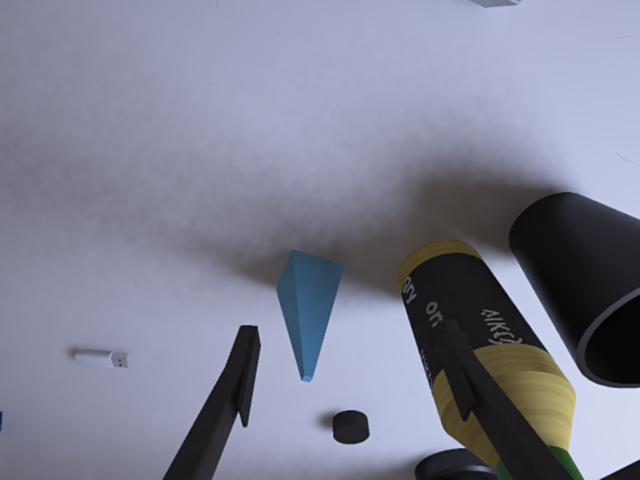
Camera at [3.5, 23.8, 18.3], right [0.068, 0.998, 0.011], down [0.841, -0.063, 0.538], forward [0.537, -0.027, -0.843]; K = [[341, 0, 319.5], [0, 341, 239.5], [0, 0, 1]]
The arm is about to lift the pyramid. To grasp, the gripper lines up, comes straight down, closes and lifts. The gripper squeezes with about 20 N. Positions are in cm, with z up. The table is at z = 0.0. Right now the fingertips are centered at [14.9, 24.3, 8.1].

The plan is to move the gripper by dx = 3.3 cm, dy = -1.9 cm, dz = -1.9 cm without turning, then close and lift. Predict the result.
It's held firmly, and lifts cleanly.

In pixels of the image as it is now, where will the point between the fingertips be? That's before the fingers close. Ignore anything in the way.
[309, 350]

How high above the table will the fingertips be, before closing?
6.2 cm

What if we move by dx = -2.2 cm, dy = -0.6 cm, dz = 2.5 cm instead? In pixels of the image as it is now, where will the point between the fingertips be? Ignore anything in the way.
[334, 344]

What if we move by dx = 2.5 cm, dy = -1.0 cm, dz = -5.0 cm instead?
[324, 298]

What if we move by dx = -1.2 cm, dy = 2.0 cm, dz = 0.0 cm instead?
[394, 310]

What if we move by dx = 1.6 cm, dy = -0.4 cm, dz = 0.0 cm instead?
[338, 357]
